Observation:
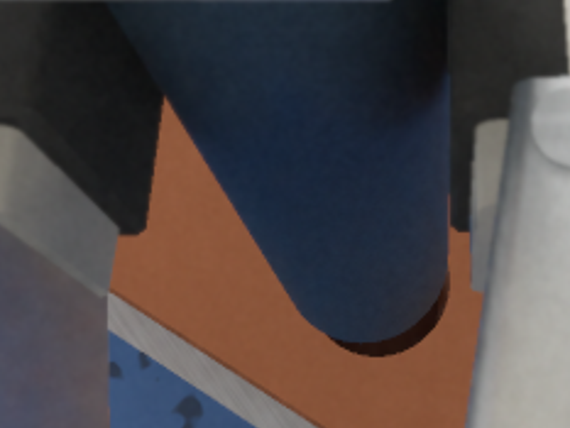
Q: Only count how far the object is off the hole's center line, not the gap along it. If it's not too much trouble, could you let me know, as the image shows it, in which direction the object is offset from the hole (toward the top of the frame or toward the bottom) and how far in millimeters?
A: Toward the bottom of the frame, 2 mm
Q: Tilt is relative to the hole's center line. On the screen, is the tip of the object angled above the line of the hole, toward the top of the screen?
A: No
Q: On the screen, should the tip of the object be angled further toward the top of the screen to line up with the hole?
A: Yes
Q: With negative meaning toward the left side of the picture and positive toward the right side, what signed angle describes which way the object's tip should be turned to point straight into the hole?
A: -3°
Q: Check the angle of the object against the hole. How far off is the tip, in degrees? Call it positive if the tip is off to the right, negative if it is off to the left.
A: +3°
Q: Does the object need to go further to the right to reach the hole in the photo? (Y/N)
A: Y
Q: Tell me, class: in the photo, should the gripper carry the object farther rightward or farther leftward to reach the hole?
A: It should carry it farther rightward.
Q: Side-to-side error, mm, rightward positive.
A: -1 mm
